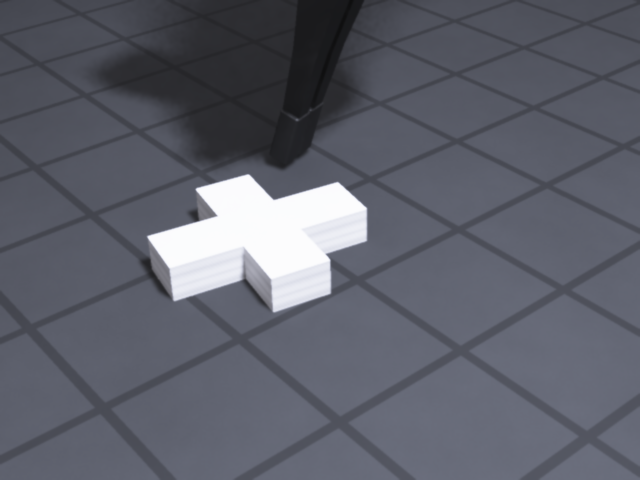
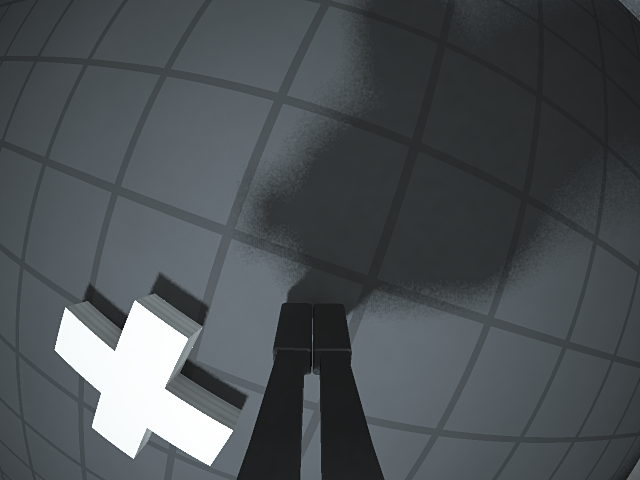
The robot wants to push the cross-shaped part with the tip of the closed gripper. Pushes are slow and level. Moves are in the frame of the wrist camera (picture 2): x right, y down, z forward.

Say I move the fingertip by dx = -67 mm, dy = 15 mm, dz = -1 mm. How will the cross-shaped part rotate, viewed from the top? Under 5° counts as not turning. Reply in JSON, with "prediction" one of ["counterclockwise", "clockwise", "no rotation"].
{"prediction": "counterclockwise"}

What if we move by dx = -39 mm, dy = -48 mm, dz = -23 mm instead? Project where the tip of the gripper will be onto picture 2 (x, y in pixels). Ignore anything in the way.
(181, 169)
